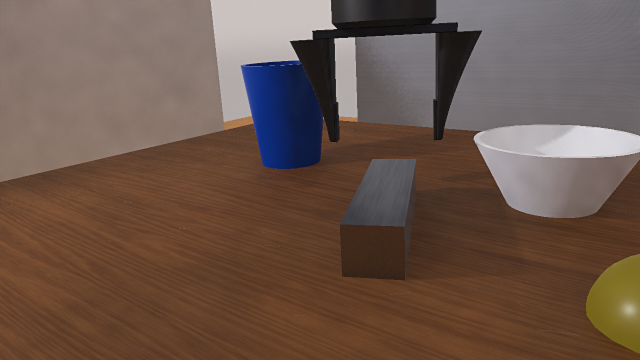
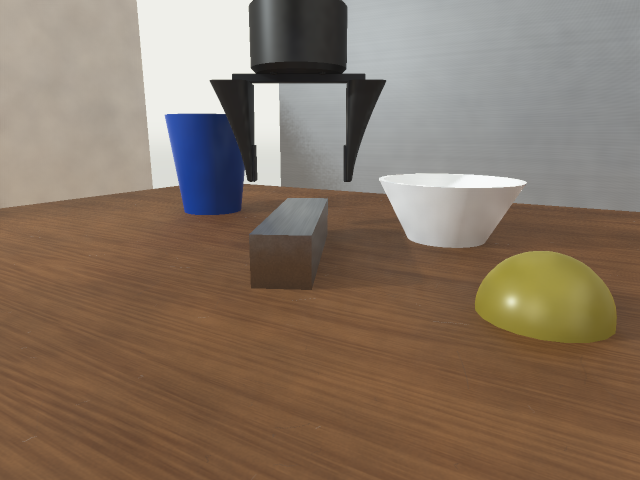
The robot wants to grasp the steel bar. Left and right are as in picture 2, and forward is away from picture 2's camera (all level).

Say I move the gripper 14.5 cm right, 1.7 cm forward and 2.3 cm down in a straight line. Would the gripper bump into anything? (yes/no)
yes
